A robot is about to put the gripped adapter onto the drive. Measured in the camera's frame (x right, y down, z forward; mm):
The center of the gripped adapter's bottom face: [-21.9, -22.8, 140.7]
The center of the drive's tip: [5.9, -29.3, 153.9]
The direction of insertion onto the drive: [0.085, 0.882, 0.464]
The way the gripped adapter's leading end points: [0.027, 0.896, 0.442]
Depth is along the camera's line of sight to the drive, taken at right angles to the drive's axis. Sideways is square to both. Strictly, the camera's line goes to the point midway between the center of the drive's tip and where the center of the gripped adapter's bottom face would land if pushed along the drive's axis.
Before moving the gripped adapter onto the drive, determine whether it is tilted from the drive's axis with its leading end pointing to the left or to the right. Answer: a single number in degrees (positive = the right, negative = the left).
-3.5

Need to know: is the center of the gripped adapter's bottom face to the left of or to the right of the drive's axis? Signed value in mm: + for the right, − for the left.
-28.9

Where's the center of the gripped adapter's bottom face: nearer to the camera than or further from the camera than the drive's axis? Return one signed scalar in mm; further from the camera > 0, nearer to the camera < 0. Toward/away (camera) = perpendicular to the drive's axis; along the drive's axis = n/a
-12.4

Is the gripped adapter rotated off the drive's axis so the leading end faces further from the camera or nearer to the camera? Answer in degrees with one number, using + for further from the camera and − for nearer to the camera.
-1.2
